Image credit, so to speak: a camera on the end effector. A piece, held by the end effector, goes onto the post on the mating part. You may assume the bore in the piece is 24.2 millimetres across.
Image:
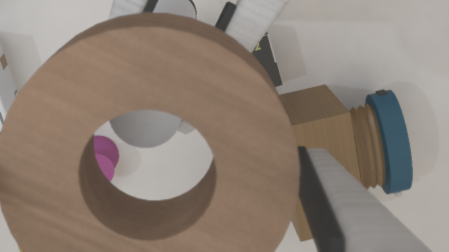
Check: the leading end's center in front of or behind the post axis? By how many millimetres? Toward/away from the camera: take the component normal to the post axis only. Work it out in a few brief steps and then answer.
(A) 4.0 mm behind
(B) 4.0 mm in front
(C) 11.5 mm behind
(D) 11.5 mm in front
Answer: Leading end at (154, 143), post at (145, 112)
Gap along the axis ≈ 4.9 mm
Pushed straight on, it lands at (156, 134)
Its miss has a component of 18.5 px away from the viewer
Scale that way ≈ 4.62 px/mm
Offset = 18.5 / 4.62 = 4.0 mm
Answer: A
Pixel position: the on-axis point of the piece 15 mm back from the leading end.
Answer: (147, 175)
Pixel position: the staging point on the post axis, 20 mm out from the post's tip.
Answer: (134, 149)
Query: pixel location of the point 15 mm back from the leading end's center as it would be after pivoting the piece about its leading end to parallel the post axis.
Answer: (147, 175)
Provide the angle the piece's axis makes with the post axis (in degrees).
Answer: 0°
